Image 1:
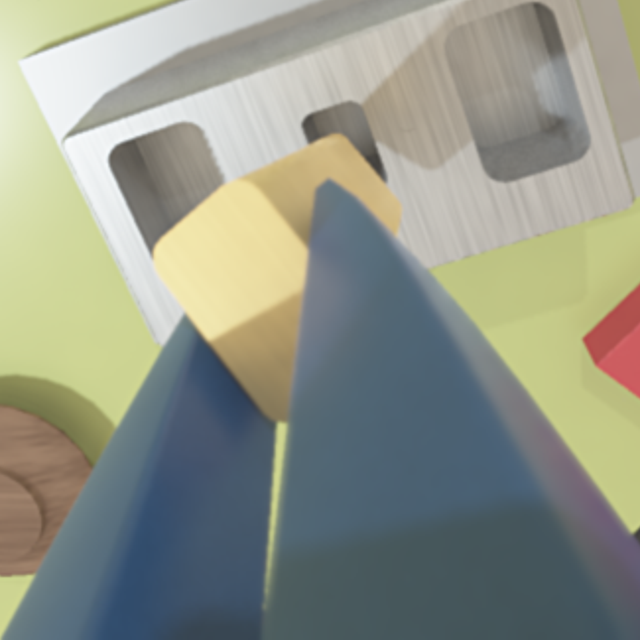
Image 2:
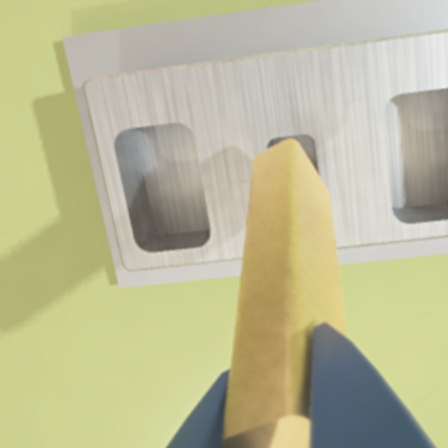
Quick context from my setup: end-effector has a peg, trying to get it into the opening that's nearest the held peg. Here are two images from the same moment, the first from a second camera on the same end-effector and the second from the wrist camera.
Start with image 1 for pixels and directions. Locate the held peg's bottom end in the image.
[347, 190]
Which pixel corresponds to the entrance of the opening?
[345, 152]
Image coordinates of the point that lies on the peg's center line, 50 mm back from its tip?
[324, 220]
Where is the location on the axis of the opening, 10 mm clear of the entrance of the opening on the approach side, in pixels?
[345, 165]
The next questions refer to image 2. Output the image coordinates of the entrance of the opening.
[294, 174]
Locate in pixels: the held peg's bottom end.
[292, 179]
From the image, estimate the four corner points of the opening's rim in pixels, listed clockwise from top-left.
[265, 139], [314, 132], [323, 208], [275, 213]
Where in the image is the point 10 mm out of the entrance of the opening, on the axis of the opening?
[293, 178]
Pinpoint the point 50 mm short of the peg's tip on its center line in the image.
[293, 263]
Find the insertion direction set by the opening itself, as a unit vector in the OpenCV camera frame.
[0.04, -0.27, 0.96]
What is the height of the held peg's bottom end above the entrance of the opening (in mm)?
23 mm
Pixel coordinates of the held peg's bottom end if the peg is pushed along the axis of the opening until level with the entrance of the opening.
[294, 169]
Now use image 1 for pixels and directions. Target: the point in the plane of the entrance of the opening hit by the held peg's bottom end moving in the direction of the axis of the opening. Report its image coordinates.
[346, 158]
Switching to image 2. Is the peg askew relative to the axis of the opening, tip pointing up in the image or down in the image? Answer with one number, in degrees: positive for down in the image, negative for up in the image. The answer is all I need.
-19.5
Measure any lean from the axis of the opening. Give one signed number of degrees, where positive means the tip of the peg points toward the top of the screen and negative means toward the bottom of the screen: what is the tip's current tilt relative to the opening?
19.5
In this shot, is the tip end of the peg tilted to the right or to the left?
It's tilted to the left.
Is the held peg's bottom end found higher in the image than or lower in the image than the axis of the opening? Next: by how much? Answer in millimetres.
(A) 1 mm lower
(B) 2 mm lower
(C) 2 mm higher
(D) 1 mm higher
C
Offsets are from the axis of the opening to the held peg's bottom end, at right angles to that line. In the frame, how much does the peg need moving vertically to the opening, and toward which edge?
2 mm, toward the bottom edge
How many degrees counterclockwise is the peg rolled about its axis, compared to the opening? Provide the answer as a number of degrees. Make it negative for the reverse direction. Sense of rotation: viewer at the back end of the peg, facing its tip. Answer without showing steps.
22.0
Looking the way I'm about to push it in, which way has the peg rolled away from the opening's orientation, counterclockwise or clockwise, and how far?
Counterclockwise, 22.0°.
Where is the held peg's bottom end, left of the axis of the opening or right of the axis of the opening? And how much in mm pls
0 mm
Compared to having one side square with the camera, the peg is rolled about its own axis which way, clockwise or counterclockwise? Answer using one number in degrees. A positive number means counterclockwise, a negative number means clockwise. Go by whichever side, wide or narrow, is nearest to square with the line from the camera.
28.8
